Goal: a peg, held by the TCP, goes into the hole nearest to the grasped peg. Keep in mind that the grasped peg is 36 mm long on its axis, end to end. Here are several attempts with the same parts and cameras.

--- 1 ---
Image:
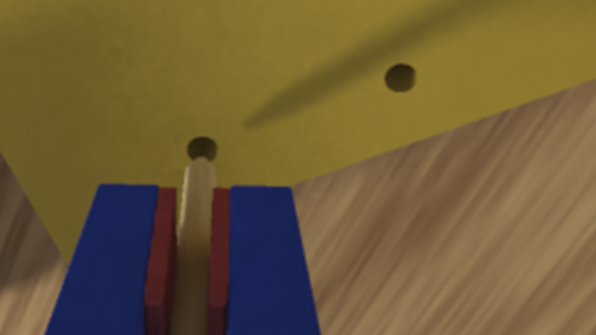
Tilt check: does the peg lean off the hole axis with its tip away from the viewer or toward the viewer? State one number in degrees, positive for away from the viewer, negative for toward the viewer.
0
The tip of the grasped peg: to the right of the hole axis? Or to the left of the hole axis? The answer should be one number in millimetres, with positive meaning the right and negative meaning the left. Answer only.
0.0
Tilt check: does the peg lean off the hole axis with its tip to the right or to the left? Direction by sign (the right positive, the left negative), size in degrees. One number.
0

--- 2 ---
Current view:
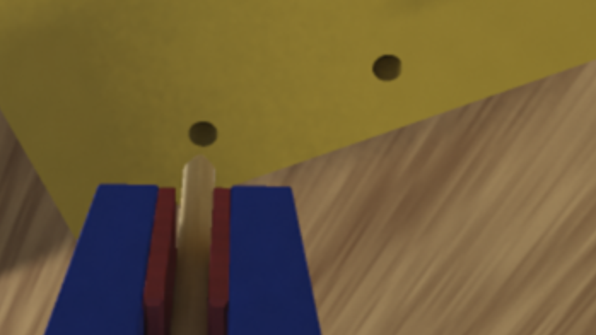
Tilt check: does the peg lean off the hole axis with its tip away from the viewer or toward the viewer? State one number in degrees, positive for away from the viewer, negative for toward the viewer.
-1
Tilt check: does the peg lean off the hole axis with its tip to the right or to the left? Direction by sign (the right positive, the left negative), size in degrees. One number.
-1

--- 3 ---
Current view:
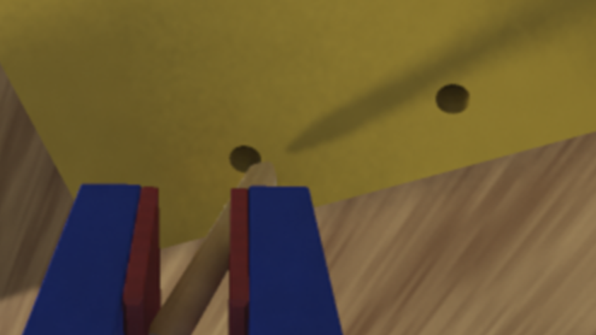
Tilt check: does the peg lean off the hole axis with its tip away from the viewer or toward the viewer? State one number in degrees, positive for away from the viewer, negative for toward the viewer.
-3
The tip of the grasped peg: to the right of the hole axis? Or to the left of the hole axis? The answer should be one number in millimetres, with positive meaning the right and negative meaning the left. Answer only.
3.7
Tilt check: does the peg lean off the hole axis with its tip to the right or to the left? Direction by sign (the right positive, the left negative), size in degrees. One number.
15

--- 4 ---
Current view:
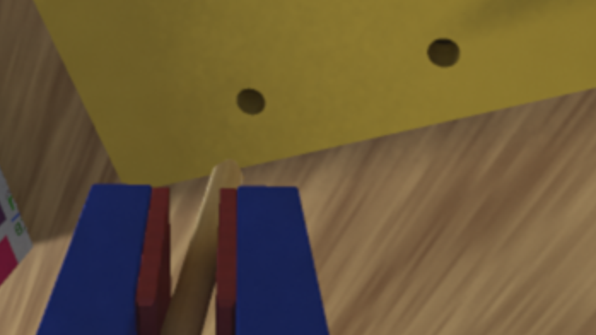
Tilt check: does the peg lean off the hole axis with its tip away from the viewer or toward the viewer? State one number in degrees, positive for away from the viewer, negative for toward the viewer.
2
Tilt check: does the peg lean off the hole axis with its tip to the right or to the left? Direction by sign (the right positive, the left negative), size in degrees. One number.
-3

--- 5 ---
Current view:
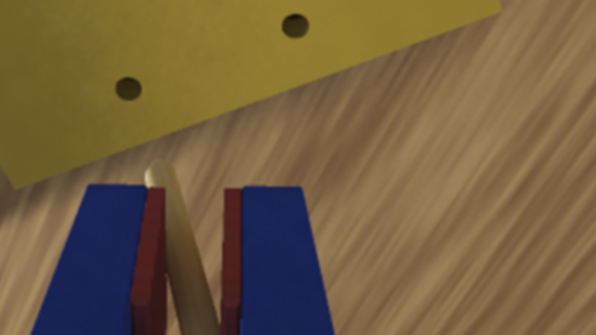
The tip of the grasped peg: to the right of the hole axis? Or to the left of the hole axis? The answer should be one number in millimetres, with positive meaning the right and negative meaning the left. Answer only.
7.2
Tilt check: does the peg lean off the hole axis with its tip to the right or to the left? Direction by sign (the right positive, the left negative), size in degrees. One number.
-14

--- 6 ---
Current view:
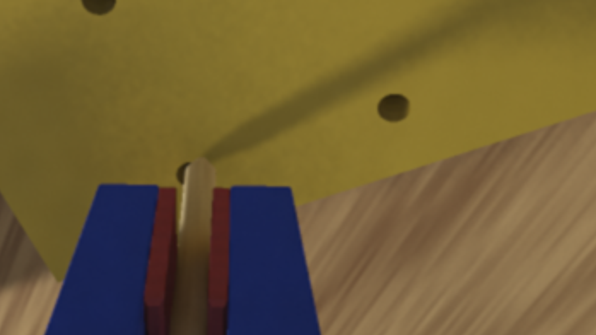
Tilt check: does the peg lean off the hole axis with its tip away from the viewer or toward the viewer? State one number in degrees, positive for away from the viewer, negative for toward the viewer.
3
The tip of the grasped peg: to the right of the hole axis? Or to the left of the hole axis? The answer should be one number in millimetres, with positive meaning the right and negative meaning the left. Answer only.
1.2
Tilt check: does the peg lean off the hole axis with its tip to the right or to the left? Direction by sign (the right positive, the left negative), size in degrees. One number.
-1

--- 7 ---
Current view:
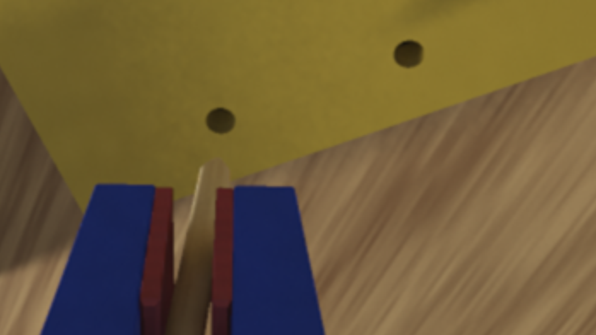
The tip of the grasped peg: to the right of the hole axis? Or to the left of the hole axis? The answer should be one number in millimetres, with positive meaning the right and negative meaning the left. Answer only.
0.0
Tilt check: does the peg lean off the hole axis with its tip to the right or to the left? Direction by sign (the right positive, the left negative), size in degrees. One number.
4
